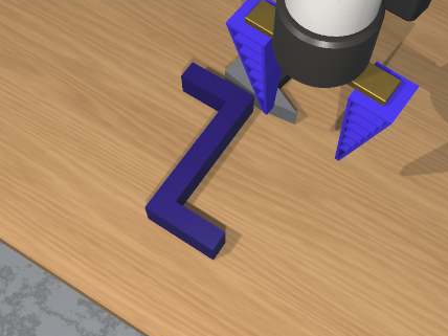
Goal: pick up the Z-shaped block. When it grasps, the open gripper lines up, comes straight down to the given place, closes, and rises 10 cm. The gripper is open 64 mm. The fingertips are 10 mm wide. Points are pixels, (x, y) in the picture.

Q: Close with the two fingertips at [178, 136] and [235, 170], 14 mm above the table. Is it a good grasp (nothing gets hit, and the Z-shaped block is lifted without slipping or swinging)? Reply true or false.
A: true
